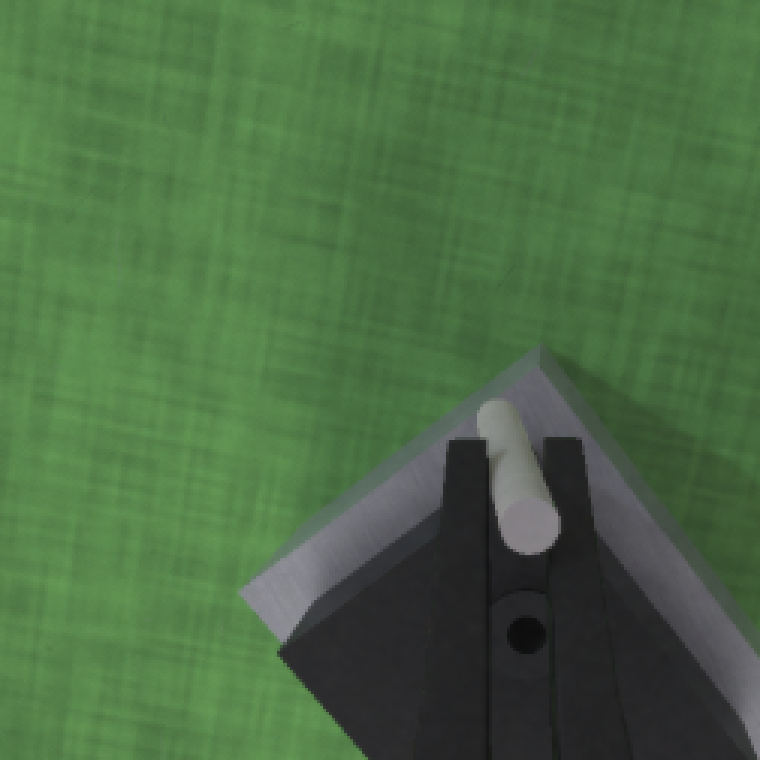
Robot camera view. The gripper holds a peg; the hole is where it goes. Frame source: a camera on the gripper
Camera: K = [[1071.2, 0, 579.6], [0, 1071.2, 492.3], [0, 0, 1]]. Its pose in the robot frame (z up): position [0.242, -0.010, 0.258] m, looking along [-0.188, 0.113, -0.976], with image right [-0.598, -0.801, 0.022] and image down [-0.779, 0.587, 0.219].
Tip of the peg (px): [497, 420]
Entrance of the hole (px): [526, 635]
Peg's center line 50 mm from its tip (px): [529, 525]
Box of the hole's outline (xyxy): [506, 616, 546, 654]
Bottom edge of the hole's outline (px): [526, 654]
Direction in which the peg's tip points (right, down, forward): [-0.14, -0.30, 0.94]
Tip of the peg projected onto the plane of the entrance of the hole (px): [500, 411]
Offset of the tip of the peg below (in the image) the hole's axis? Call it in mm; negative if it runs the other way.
-38.6
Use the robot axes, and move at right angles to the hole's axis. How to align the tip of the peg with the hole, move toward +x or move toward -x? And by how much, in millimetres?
-x, 33.2 mm
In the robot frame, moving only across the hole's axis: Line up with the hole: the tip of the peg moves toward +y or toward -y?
+y
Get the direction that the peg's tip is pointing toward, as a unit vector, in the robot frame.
[0.14, 0.05, -0.99]
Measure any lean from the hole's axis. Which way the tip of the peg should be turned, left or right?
It should be turned to the right.
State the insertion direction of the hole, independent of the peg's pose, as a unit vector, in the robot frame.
[0.00, 0.00, -1.00]
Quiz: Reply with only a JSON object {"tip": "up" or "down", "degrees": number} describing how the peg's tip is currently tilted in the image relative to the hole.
{"tip": "up", "degrees": 5}
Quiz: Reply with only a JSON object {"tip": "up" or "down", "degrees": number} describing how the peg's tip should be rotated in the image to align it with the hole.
{"tip": "down", "degrees": 5}
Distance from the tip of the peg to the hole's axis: 38.8 mm
